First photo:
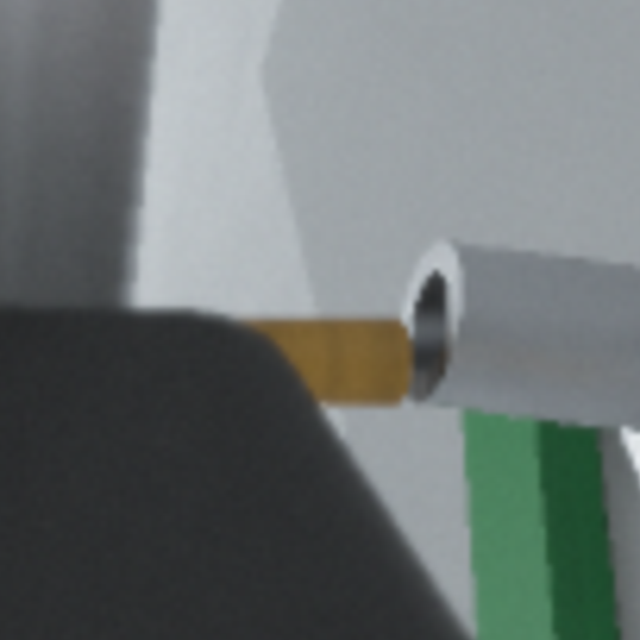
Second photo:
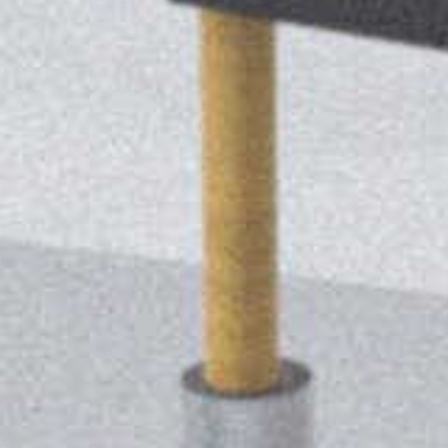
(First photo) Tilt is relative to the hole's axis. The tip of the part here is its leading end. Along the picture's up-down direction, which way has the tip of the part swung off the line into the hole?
Upward
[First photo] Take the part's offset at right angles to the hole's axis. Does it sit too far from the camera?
Yes.
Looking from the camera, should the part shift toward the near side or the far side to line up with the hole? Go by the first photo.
Near side
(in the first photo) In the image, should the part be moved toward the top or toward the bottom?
Top
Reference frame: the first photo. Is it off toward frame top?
No
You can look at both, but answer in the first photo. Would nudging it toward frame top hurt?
No
